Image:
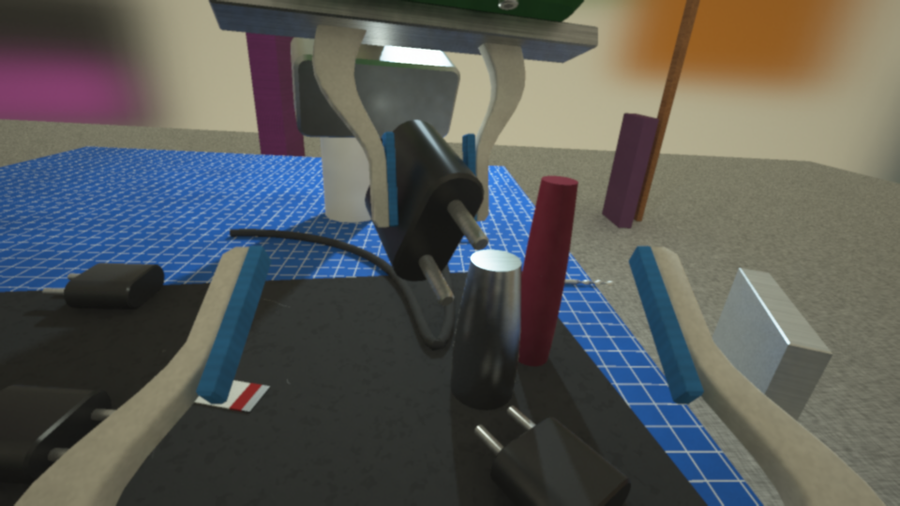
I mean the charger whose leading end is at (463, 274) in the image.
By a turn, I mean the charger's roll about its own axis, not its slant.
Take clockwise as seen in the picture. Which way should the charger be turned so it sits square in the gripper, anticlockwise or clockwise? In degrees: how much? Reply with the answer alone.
18.2° anticlockwise
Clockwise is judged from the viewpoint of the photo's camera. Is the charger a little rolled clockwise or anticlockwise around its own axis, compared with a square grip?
Clockwise
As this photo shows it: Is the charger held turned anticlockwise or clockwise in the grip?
Clockwise
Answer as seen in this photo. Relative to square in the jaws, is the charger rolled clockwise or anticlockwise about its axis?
Clockwise
